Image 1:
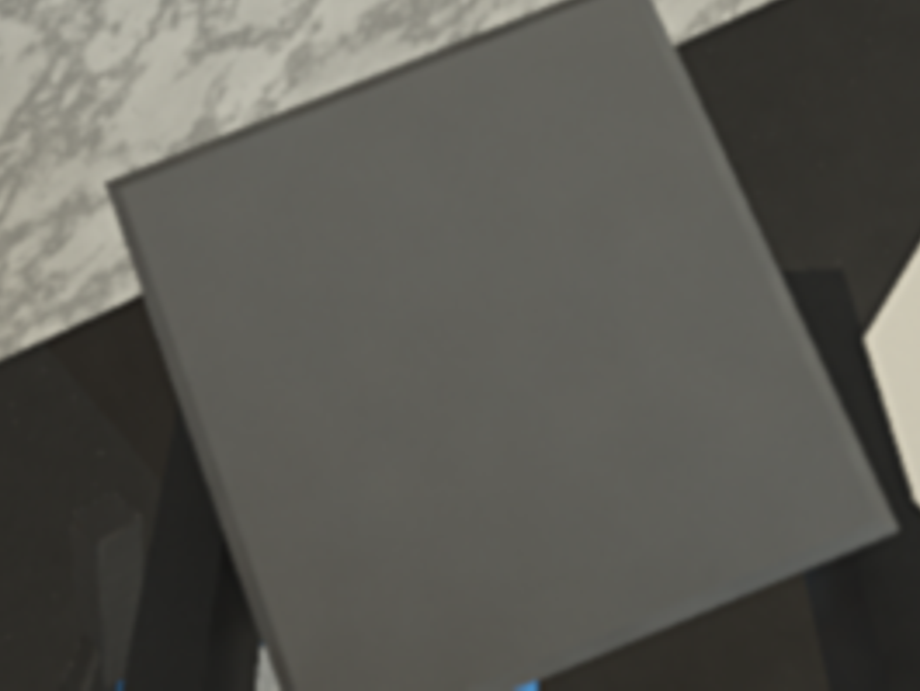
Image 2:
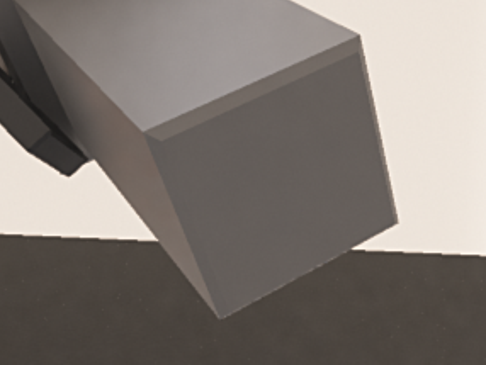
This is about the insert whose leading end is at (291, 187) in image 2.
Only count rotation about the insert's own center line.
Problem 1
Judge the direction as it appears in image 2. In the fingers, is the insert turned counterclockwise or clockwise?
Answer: Clockwise
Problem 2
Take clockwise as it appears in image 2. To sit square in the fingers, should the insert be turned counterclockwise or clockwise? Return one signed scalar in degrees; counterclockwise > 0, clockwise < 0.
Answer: 20
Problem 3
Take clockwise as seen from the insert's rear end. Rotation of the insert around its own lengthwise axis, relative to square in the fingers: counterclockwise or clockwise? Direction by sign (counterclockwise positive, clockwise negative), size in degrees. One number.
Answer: 20
